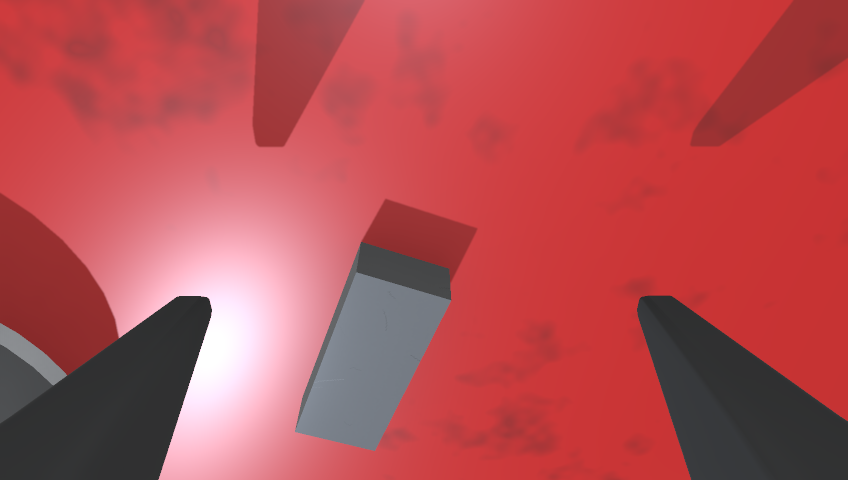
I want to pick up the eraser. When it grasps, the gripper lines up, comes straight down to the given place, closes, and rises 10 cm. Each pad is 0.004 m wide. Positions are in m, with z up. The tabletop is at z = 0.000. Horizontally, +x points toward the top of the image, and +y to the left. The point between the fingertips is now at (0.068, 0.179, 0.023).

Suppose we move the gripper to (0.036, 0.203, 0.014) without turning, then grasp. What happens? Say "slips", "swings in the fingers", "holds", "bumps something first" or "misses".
misses

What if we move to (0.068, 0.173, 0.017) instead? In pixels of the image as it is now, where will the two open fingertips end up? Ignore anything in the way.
(249, 285) and (658, 284)

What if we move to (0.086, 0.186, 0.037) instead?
(110, 269) and (640, 268)

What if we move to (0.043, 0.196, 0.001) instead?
(183, 325) and (513, 325)
